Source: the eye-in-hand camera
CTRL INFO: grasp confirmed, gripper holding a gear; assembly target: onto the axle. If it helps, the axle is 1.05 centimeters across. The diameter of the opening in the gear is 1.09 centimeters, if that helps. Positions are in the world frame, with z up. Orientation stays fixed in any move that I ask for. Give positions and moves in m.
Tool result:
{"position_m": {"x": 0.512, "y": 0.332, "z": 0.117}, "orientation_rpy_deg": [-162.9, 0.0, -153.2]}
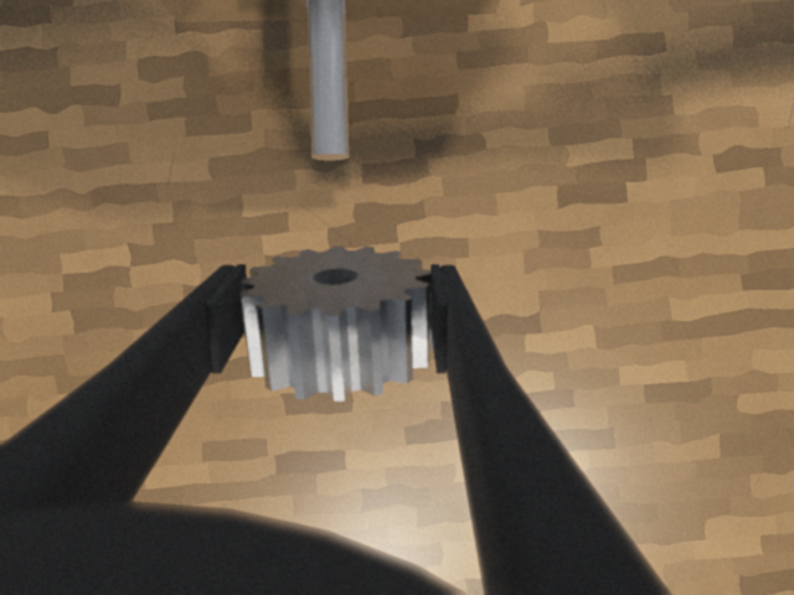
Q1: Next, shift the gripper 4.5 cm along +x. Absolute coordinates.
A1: {"x": 0.557, "y": 0.332, "z": 0.117}
